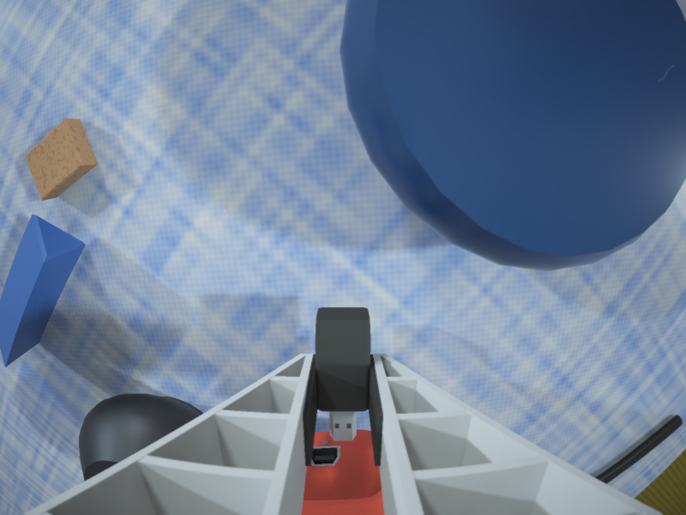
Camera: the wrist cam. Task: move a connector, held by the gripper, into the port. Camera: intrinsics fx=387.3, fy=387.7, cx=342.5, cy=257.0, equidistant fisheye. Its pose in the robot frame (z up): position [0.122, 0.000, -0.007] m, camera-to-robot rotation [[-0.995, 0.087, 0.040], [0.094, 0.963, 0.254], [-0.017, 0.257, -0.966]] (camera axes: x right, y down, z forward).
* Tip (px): [343, 434]
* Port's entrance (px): [324, 456]
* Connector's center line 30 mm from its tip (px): [343, 345]
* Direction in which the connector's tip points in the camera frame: [0.00, 0.99, 0.16]
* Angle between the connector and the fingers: 90.0 degrees
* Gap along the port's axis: 9.4 mm
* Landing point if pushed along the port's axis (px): [345, 455]

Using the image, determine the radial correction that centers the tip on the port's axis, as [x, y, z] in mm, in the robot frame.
[6.9, 0.0, -0.3]

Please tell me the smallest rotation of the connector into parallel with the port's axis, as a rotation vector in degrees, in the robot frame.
[-6, 0, 5]

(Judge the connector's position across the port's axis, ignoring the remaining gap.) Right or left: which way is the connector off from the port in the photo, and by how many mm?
Right, 6.8 mm

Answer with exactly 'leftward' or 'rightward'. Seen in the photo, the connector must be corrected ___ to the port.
leftward

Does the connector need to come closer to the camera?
No.

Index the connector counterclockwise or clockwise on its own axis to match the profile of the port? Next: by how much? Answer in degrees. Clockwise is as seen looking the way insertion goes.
Clockwise, 1.2 degrees

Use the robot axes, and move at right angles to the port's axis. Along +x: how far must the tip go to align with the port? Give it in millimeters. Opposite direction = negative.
6.9

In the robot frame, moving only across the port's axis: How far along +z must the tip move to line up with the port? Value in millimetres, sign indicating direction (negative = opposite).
-0.3

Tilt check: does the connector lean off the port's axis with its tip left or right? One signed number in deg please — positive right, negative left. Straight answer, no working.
-6.0

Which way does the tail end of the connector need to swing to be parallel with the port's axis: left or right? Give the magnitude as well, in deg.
Left, 6.0 degrees

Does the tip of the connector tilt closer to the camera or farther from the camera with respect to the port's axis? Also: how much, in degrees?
Closer, 4.8 degrees

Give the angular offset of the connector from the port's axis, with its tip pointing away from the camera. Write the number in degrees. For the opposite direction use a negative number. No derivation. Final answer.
-4.8
